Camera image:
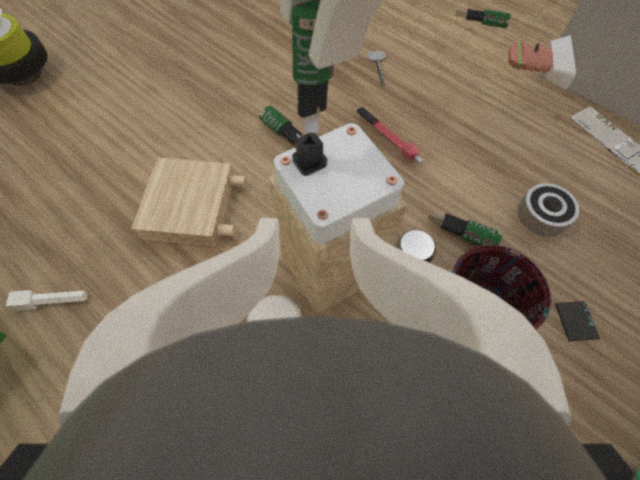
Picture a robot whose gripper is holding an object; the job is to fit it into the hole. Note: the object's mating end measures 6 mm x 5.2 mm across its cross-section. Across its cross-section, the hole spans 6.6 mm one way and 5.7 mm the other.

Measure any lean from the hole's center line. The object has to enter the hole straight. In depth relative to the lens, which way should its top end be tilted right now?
Toward the lens
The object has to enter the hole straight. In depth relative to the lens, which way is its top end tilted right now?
Away from the lens
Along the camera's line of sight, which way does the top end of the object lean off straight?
Away from the camera
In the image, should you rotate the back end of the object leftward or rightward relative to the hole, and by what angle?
Leftward, 2.6°
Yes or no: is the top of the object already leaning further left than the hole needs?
no
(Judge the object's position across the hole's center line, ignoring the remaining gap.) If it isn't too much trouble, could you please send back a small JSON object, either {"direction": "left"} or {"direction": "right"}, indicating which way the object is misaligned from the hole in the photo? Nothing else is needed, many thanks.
{"direction": "right"}
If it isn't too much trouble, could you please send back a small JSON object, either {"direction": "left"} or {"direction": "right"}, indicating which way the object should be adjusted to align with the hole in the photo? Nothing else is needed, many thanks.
{"direction": "left"}
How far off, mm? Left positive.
-1.1 mm
